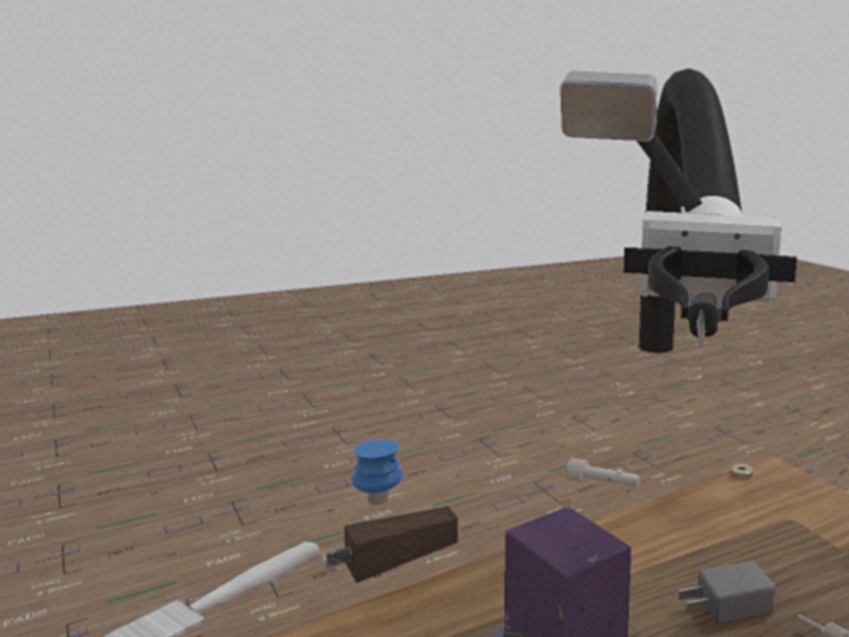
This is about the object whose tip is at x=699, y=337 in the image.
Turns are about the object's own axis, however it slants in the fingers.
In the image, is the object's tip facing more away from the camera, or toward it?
Toward
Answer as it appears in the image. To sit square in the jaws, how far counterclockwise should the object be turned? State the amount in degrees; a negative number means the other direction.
-8
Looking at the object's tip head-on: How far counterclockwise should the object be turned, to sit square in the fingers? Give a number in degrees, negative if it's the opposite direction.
-8
